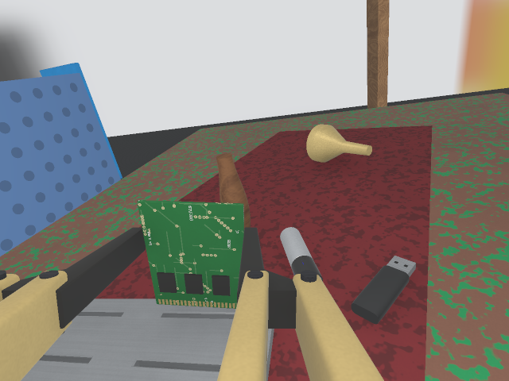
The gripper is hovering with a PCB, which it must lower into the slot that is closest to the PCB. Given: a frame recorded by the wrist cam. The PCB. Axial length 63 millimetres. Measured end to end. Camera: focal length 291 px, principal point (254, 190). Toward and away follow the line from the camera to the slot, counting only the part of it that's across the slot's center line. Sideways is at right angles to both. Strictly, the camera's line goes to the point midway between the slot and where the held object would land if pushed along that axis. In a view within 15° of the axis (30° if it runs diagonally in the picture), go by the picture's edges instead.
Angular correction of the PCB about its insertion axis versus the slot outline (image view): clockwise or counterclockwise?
clockwise
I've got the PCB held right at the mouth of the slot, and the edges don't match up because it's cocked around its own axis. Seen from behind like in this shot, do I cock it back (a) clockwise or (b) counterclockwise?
a
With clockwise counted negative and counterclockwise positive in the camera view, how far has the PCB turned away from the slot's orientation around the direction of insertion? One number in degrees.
+6°
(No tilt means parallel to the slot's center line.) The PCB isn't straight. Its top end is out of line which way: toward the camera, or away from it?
toward
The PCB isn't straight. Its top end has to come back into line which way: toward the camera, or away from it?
away
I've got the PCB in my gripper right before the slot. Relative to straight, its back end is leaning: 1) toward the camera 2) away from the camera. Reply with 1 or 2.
1
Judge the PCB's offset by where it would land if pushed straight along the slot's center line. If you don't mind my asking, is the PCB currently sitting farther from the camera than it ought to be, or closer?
farther
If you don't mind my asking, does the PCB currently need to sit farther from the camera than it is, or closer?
closer
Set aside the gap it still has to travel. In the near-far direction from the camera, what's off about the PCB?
It's too far from the camera.
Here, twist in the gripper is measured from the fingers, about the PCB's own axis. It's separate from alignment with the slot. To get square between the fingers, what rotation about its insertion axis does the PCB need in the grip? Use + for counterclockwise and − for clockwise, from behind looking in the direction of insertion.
4°
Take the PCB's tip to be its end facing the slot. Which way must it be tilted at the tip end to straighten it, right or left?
right
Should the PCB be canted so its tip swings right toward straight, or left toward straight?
Right
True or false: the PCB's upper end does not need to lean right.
true
